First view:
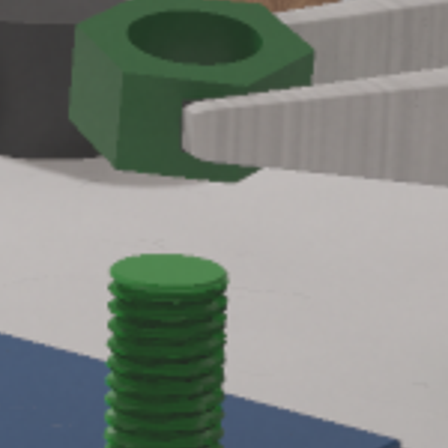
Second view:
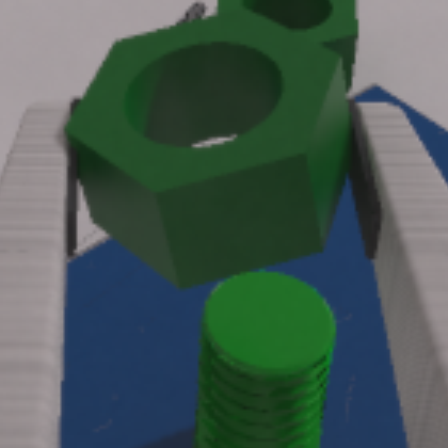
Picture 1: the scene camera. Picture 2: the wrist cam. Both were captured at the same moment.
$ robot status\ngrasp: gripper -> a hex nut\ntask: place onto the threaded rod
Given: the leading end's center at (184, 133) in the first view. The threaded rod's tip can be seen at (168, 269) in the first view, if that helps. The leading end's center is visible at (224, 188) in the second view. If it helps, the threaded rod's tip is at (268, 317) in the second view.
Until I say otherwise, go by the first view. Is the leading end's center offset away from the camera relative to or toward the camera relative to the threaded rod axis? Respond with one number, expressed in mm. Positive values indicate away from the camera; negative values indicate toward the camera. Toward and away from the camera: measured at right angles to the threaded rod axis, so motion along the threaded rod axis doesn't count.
-5.9

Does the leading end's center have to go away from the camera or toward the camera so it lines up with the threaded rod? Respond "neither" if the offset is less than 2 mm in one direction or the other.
away

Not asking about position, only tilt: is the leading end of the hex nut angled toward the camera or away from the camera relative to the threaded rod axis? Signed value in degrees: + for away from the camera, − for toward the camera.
12

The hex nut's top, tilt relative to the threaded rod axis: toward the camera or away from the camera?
toward

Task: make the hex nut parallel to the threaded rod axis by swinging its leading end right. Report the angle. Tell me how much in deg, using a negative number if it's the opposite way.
3

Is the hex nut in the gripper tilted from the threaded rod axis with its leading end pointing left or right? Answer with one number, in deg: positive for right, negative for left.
-3

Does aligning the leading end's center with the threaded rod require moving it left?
yes

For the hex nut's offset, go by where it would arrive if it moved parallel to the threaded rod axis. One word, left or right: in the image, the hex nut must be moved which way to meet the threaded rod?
left
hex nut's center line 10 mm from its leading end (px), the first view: (191, 63)
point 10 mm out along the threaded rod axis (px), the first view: (170, 195)
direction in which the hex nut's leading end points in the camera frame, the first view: [0.01, 0.90, 0.44]
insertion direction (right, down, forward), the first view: [0.03, 0.97, 0.24]
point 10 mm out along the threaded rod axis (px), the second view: (274, 256)
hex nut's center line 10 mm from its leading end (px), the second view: (208, 118)
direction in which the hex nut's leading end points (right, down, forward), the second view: [0.21, 0.83, 0.52]
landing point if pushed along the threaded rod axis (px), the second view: (215, 315)
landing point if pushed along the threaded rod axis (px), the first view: (180, 282)
